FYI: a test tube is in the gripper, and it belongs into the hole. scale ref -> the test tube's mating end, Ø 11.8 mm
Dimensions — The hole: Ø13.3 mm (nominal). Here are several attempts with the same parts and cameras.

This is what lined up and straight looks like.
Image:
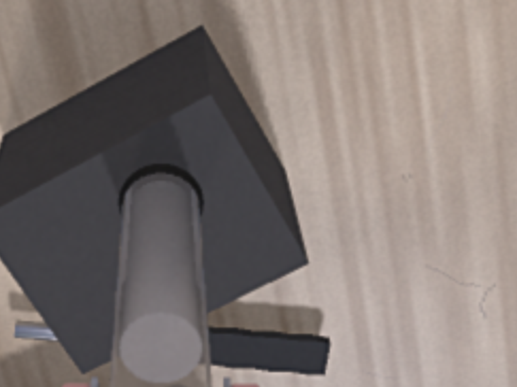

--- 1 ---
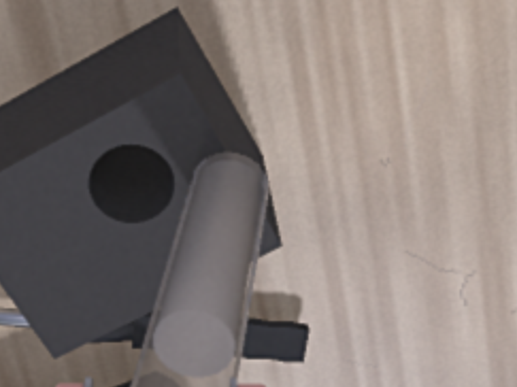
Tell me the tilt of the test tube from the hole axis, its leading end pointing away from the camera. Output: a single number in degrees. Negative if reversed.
-4
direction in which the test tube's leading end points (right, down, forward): [0.16, -0.50, 0.85]

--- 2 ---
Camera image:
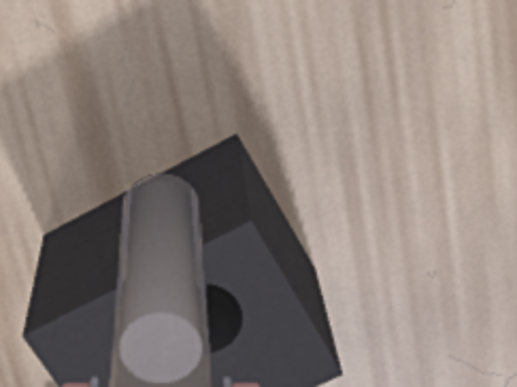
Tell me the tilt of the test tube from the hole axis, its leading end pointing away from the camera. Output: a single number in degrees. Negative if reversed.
0
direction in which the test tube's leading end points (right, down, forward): [0.00, -0.43, 0.90]

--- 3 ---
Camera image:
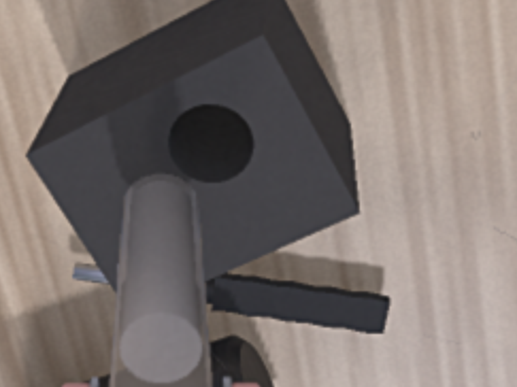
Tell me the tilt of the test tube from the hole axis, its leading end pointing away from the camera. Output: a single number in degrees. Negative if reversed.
2
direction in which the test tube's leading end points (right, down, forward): [0.00, -0.43, 0.90]

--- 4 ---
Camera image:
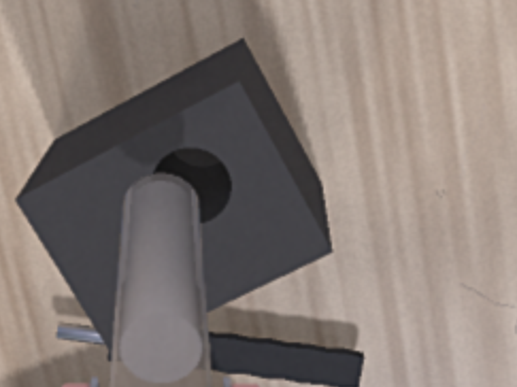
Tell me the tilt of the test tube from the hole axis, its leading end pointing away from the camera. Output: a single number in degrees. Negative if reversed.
-5
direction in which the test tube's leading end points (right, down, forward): [0.00, -0.43, 0.90]

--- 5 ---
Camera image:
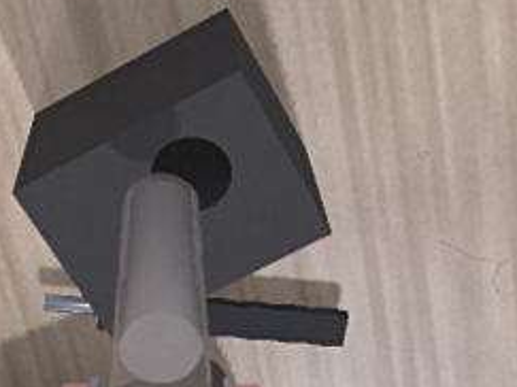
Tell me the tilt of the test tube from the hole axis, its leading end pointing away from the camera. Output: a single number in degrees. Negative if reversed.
0
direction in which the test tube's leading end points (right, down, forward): [0.00, -0.43, 0.90]

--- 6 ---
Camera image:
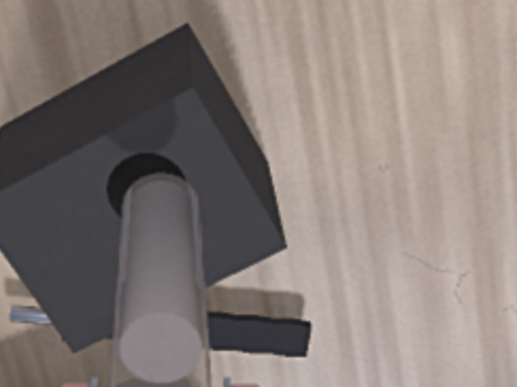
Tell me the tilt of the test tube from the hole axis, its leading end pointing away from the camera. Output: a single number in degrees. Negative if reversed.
0
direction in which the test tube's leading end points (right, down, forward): [0.00, -0.43, 0.90]

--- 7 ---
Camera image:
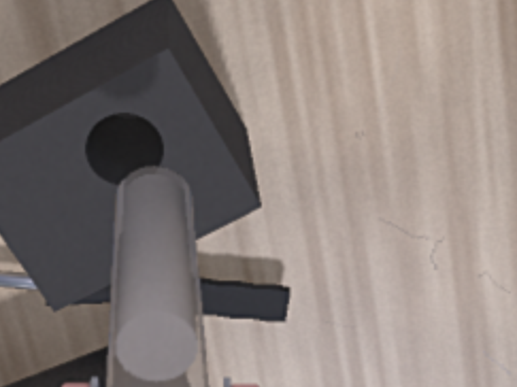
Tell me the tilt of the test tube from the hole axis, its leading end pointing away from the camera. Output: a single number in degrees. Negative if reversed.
-1
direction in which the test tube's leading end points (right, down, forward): [-0.02, -0.46, 0.89]
